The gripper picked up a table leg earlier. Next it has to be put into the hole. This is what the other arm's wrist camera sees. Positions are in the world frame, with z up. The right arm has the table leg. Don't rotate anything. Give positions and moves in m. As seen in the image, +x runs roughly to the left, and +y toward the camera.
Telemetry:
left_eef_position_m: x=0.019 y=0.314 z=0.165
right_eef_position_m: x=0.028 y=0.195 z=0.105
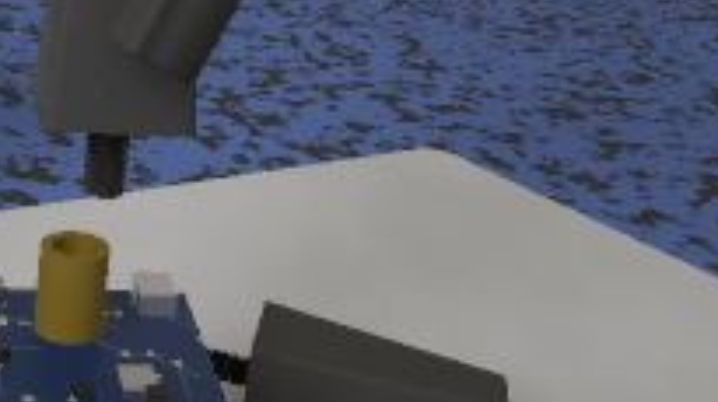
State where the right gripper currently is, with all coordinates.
x=0.028 y=0.195 z=0.105
